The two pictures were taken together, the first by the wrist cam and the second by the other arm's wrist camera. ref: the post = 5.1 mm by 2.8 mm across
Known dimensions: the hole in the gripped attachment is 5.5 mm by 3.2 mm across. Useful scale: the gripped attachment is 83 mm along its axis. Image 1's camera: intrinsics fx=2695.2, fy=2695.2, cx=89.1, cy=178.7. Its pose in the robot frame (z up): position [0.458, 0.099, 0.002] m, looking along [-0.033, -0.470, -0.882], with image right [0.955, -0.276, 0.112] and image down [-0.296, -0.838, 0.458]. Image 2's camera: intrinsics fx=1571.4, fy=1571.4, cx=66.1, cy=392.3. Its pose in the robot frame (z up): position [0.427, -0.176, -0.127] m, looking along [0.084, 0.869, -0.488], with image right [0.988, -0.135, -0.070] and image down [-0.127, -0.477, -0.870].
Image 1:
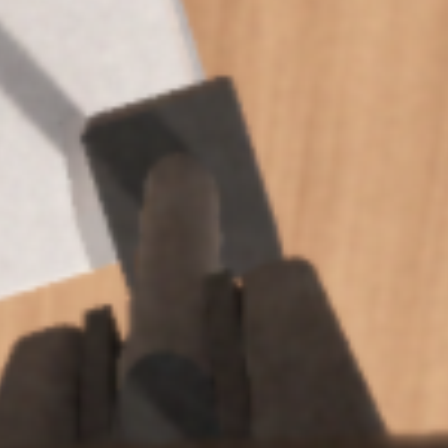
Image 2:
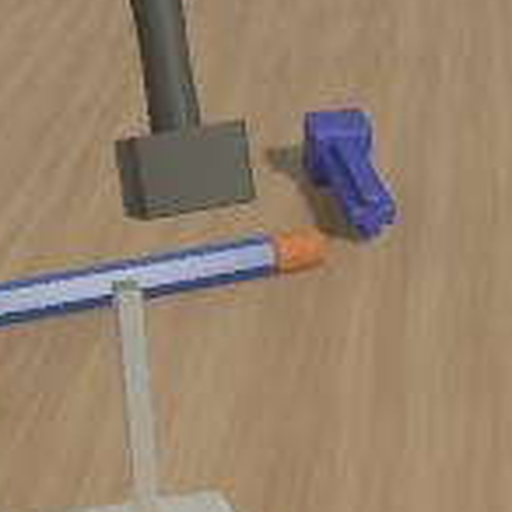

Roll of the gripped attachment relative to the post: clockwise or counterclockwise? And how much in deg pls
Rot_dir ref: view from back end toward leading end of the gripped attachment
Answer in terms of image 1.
0.0 degrees
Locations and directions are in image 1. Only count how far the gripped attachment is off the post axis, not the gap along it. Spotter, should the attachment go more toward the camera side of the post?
No
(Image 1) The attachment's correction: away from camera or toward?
Away from the camera.
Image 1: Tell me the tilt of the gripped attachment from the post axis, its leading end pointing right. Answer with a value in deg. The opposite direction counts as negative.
3.6
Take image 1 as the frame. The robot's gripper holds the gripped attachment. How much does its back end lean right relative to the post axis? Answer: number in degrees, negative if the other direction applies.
-3.6
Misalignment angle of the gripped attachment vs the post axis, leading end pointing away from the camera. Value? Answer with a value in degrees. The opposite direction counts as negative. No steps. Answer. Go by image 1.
8.2
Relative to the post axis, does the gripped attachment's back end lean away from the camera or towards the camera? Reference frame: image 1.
Towards
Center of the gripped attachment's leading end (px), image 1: (183, 181)
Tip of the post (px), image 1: (97, 239)
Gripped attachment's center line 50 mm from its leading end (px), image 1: (176, 294)
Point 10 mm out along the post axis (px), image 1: (103, 274)
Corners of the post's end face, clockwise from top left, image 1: (73, 217), (103, 207), (120, 261), (90, 270)
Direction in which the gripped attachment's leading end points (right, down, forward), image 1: [0.04, -0.15, 0.99]
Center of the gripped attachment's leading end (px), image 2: (188, 209)
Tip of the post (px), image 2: (125, 285)
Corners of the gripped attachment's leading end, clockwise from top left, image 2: (124, 216), (230, 198), (258, 201), (142, 221)
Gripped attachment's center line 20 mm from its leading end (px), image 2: (161, 34)
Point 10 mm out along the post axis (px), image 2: (117, 197)
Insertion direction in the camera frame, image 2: [0.10, 0.95, 0.29]
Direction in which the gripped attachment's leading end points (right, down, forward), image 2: [0.17, 0.97, 0.16]
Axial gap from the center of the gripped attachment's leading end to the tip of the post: 6.8 mm
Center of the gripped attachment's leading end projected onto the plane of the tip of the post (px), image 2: (192, 267)
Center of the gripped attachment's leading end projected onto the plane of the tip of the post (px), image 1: (176, 159)
